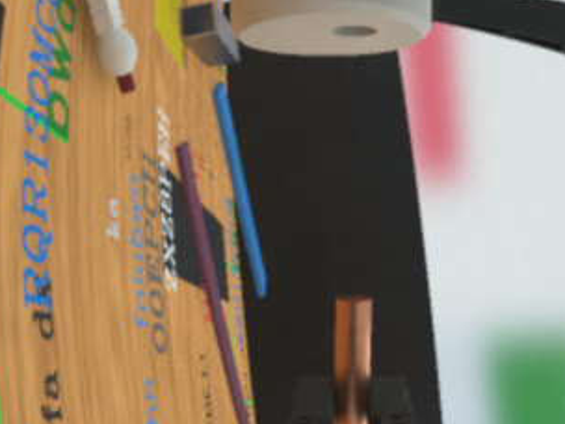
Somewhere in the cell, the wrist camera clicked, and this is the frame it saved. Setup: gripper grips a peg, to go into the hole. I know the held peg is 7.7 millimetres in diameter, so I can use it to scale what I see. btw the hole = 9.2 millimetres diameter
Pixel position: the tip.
x=353, y=298
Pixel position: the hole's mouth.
x=354, y=31
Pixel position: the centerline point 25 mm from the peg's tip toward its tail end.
x=351, y=404
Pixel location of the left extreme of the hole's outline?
x=331, y=31
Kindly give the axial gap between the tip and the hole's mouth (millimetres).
57.6 mm
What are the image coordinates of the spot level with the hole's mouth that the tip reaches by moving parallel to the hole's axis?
x=354, y=37
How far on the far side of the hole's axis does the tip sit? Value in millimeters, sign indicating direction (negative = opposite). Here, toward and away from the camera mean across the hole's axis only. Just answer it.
5.5
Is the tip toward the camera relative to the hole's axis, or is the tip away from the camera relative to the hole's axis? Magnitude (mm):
away, 5.5 mm
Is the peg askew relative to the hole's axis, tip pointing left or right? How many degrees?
right, 1.2 deg
